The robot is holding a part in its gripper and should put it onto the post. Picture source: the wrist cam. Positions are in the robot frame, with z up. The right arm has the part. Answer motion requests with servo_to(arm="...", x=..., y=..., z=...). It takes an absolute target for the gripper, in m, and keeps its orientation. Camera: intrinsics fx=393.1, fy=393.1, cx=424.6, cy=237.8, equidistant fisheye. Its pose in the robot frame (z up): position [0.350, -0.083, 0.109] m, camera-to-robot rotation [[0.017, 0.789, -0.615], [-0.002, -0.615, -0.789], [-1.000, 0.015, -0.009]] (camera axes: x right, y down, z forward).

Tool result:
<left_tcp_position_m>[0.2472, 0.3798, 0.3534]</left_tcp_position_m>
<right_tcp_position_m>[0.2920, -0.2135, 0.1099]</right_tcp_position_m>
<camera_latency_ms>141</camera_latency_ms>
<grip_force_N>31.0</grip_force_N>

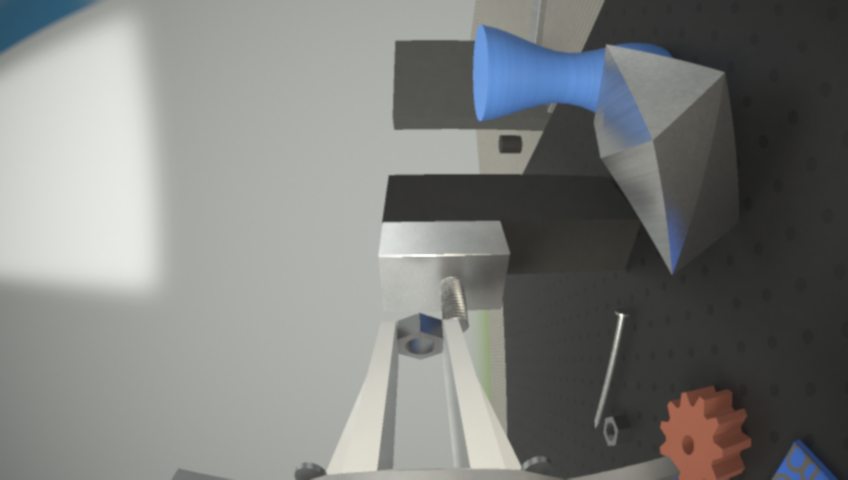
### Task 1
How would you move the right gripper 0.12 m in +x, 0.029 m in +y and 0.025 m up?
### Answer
servo_to(arm="right", x=0.4120, y=-0.1845, z=0.1349)
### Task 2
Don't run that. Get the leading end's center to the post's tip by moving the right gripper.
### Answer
servo_to(arm="right", x=0.2914, y=-0.2152, z=0.0965)
